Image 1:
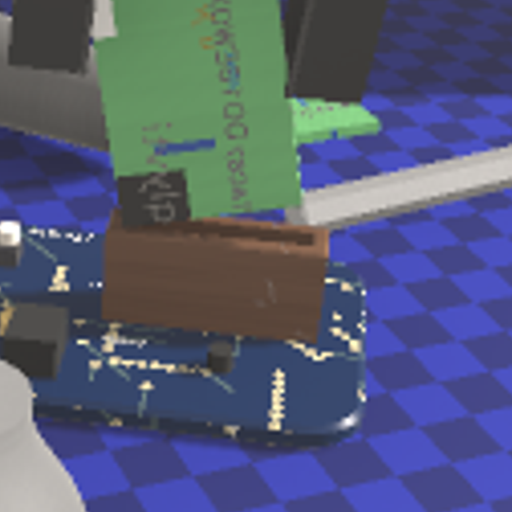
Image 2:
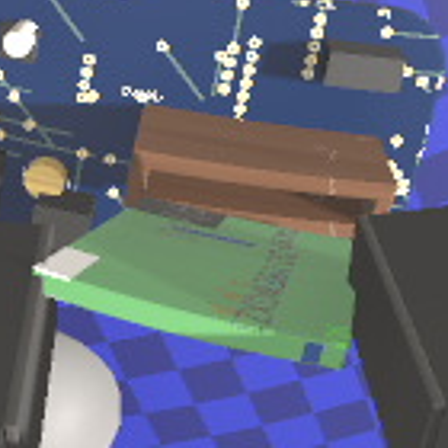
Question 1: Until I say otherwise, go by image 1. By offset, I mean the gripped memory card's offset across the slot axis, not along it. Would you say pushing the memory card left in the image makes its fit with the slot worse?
Yes

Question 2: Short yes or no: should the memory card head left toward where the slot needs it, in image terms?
No

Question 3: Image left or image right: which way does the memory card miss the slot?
Image left

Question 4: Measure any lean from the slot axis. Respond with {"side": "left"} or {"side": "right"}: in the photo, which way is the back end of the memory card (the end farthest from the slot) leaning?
{"side": "left"}

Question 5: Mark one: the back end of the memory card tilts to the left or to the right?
left

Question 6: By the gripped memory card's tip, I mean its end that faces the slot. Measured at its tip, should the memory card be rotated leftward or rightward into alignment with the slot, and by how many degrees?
Leftward, 13°

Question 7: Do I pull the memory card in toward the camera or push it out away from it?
Push it out away from the camera, 2 mm.

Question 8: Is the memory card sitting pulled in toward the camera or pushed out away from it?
Pulled in toward the camera, 2 mm.

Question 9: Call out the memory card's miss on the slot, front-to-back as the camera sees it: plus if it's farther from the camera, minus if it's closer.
-2 mm

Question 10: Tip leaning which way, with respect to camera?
Toward the camera.

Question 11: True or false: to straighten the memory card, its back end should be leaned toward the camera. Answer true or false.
true
